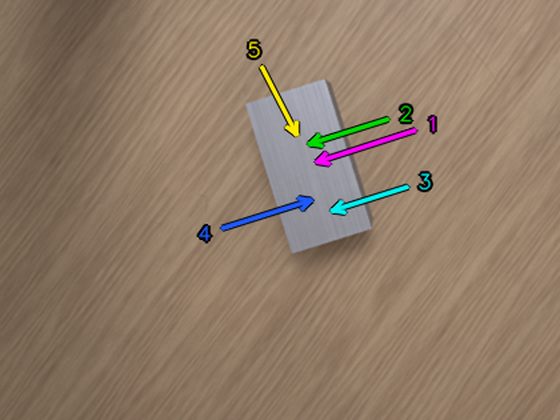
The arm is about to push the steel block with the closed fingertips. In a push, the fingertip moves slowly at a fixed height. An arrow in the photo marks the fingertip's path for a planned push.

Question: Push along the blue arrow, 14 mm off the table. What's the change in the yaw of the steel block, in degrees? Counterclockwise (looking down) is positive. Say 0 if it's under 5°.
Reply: 26
